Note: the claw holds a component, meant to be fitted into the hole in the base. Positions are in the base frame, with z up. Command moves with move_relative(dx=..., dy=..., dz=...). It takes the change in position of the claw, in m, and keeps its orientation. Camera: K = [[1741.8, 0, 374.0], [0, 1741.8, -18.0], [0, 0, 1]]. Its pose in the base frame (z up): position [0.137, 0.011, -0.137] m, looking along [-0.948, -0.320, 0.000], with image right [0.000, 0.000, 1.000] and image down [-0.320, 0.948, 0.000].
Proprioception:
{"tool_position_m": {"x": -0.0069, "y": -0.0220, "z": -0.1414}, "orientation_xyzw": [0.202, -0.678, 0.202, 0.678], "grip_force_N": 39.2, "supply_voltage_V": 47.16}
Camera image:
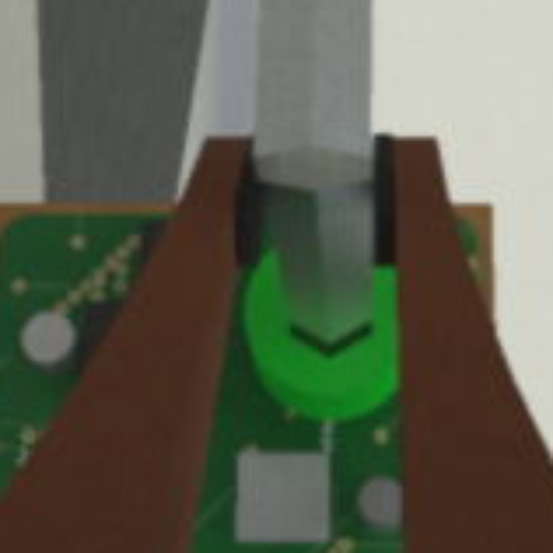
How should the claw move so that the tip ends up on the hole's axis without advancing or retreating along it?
move_relative(dx=0.0000, dy=0.0000, dz=-0.0002)
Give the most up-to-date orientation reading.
[0.202, -0.678, 0.202, 0.678]
